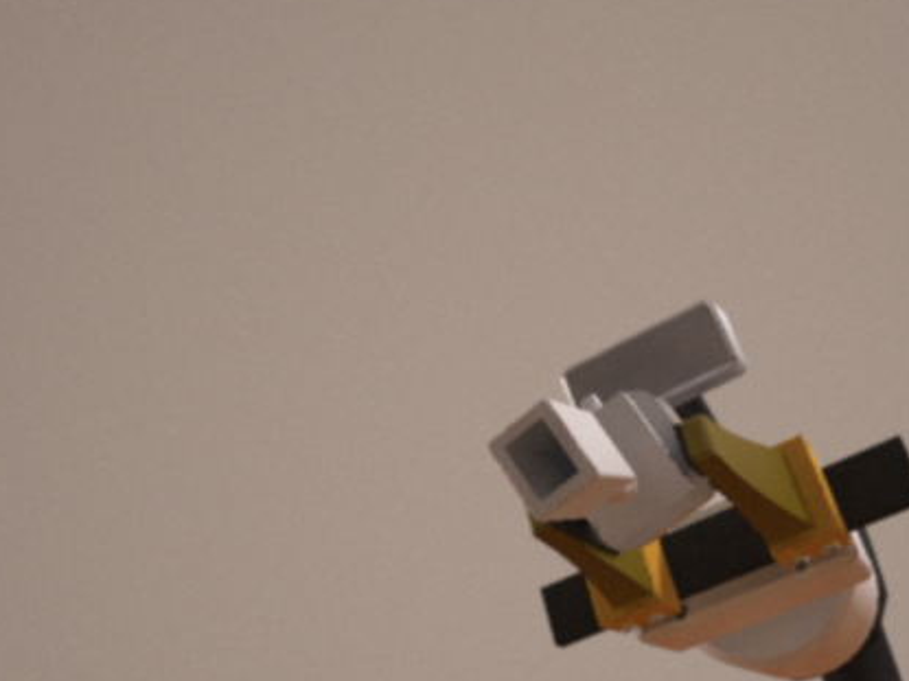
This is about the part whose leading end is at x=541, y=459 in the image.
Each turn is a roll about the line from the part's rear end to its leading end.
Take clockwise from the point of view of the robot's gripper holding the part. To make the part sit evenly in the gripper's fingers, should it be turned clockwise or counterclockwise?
Counterclockwise

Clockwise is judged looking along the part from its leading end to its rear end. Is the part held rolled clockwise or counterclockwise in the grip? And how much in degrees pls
Counterclockwise, 13 deg

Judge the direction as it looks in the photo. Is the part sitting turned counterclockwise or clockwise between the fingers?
Counterclockwise

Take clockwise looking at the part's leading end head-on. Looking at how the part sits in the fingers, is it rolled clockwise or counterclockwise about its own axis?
Counterclockwise
